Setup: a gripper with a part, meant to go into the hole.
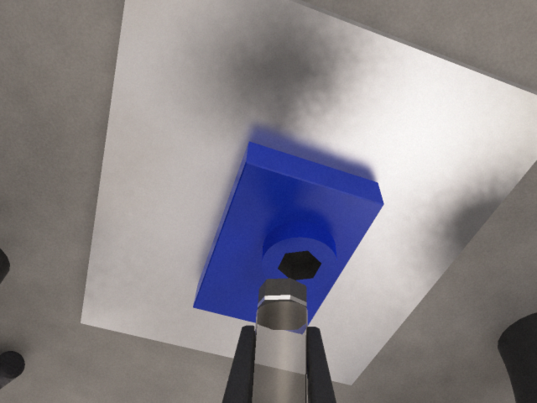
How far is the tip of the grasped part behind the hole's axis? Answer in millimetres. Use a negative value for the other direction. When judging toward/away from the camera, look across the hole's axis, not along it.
-5.4
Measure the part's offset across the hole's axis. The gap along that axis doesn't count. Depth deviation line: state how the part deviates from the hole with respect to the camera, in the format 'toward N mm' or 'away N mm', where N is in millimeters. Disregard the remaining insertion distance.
toward 5.4 mm
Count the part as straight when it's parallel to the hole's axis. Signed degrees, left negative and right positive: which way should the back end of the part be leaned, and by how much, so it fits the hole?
+2°
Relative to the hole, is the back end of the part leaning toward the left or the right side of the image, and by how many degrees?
Toward the left side, 2 degrees
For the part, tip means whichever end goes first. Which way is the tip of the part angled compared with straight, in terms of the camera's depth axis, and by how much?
Toward the camera, 22°
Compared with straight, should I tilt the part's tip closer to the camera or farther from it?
Farther from the camera.
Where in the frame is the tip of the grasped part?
(282, 286)
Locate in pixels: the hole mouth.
(299, 266)
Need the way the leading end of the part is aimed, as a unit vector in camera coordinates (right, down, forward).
[0.05, -0.86, 0.51]
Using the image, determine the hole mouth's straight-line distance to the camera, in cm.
14.0 cm
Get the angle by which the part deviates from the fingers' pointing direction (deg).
22
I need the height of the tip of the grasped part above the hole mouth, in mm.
13.4
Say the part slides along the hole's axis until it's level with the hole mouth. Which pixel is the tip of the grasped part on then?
(283, 253)
